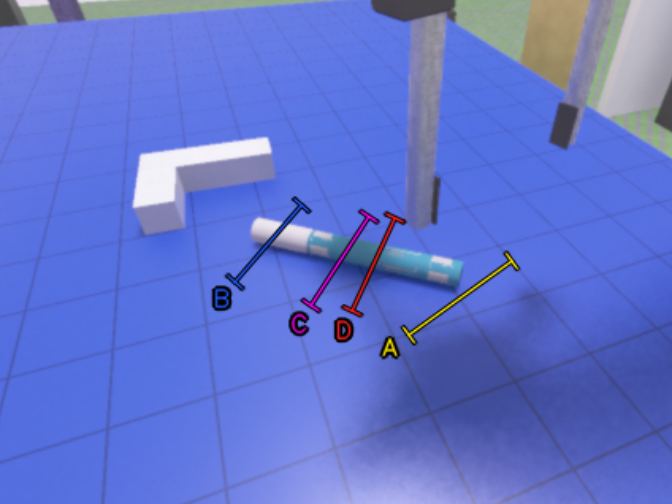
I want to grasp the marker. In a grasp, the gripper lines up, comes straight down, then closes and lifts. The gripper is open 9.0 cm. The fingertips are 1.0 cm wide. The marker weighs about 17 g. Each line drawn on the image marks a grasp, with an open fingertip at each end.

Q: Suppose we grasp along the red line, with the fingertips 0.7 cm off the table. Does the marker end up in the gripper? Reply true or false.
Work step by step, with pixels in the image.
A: Open fingertips: (352, 310) and (394, 217)
Way in: clear.
The fingers overlap it by 0.9 cm from their tips.
Width at the pads: 1.6 cm
Once gripped, the pads press on it head-on.
Weight: about 17 g
Center of mass: (354, 251), 1.6 cm horizontally from the middle of where it's gripped
The pads can hold that.
Answer: true
